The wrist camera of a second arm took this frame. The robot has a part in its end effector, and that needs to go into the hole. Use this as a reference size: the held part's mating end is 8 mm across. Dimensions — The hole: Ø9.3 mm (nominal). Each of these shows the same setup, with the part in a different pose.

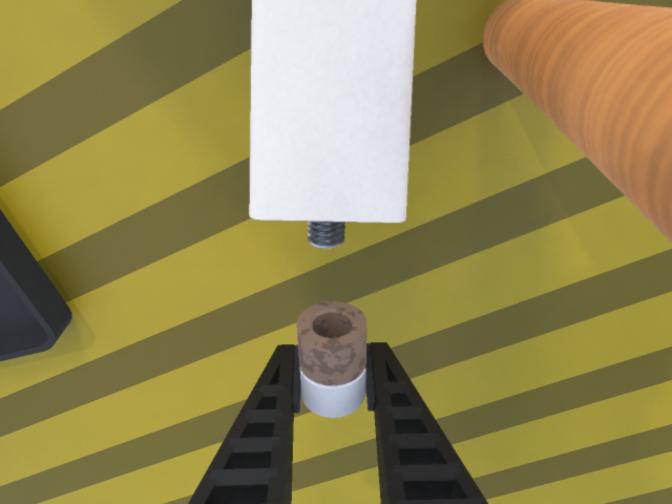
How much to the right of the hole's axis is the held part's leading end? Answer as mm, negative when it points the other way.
-1
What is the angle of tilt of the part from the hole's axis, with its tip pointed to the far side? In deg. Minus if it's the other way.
-3
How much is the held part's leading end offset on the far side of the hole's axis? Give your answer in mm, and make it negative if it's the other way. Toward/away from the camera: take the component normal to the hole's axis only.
-1
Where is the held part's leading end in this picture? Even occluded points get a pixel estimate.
[326, 240]

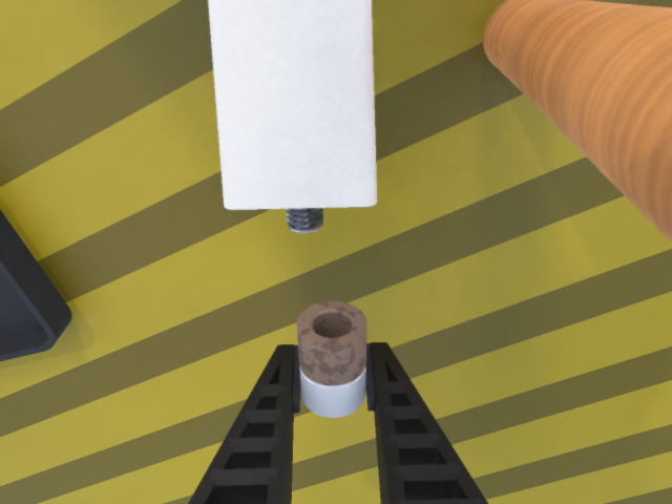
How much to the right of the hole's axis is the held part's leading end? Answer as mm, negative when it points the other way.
-5
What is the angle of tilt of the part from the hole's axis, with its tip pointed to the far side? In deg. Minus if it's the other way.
0
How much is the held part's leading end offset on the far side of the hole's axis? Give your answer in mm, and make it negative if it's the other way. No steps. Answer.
3
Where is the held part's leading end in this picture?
[305, 224]

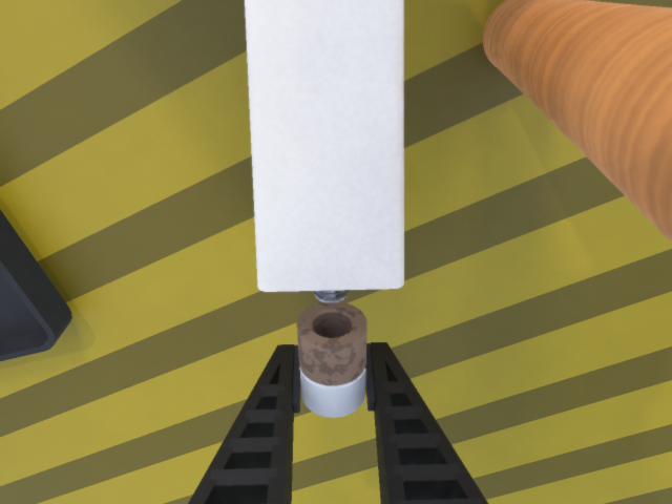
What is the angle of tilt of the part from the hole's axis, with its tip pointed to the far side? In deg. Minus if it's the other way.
0
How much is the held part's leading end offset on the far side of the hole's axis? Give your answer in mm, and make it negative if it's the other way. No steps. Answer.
-2
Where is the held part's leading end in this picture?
[331, 293]

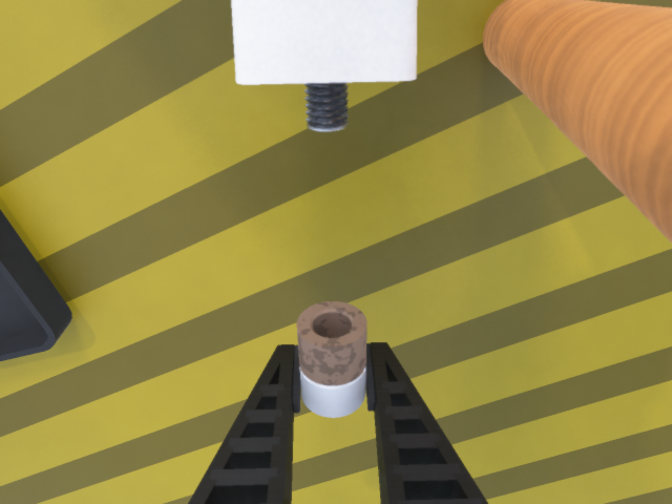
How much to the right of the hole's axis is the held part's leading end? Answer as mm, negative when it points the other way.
0
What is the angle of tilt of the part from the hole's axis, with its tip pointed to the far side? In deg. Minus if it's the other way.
0
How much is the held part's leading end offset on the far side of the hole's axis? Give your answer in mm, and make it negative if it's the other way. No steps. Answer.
0
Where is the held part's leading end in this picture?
[327, 125]

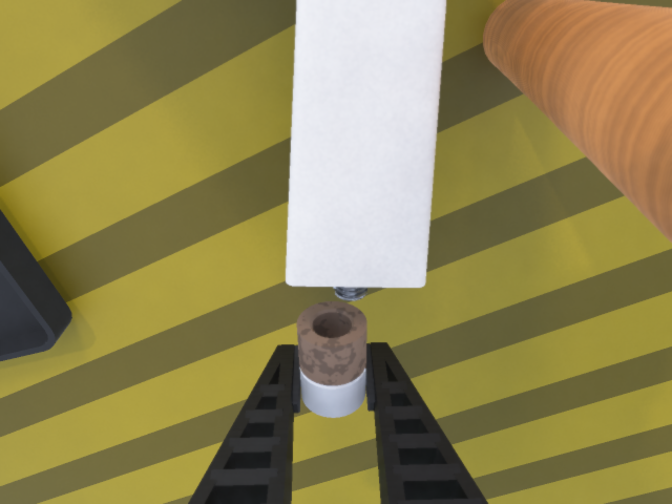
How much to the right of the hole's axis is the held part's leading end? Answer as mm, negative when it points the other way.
4
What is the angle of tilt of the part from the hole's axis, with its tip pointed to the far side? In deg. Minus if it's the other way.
-1
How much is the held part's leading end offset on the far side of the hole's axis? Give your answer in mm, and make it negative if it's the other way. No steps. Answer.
2
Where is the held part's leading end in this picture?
[350, 291]

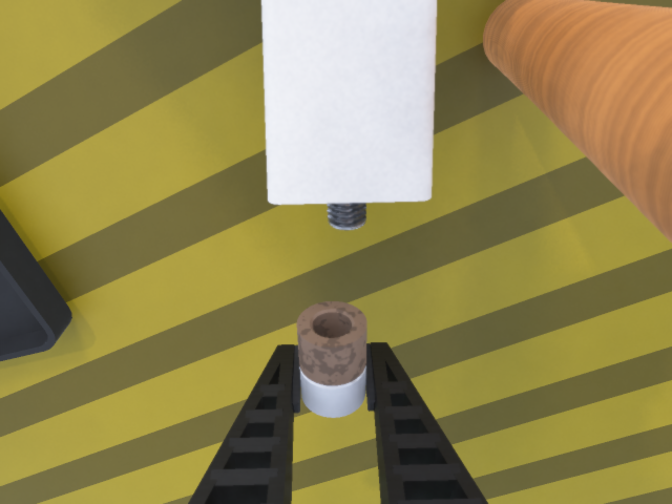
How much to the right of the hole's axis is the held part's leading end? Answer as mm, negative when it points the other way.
4
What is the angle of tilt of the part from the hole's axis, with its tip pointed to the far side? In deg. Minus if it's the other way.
0
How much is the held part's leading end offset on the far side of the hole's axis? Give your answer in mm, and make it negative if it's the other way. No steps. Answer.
-2
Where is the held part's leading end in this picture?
[346, 221]
